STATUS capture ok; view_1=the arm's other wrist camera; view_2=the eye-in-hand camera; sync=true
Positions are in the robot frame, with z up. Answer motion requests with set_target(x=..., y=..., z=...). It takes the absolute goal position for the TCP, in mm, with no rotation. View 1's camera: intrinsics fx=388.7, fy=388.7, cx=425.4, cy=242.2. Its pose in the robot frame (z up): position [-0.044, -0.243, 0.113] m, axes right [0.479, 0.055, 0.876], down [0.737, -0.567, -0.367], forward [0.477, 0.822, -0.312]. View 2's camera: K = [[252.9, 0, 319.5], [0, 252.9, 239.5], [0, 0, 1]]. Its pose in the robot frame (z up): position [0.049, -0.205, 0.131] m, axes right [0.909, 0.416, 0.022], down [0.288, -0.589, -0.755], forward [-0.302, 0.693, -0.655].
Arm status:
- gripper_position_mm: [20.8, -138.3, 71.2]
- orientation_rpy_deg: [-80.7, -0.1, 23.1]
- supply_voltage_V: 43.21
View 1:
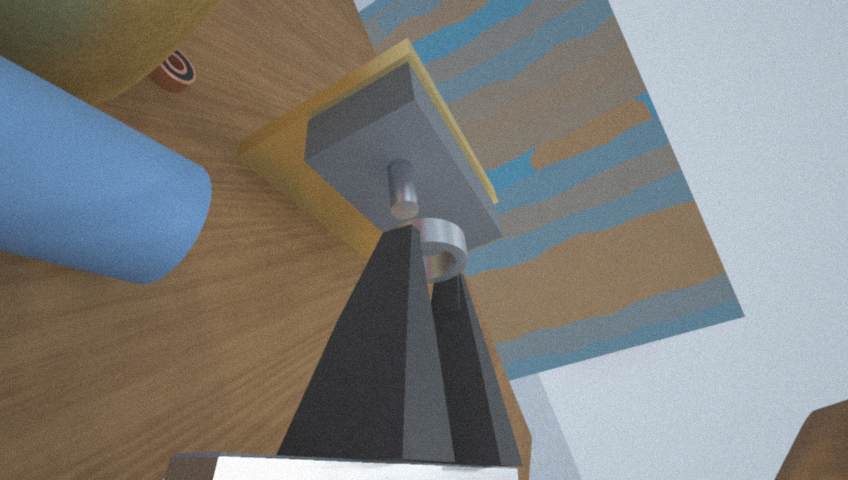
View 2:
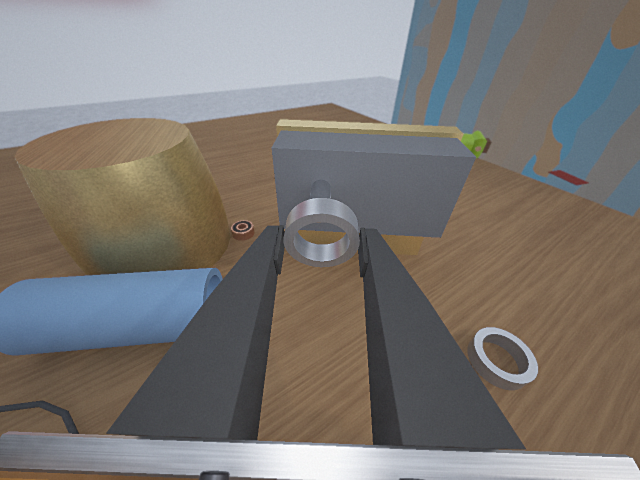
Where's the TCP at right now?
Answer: [20.8, -138.3, 71.2]
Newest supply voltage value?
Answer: 43.21 V
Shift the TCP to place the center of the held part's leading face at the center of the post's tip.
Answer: set_target(x=13.1, y=-125.0, z=66.6)
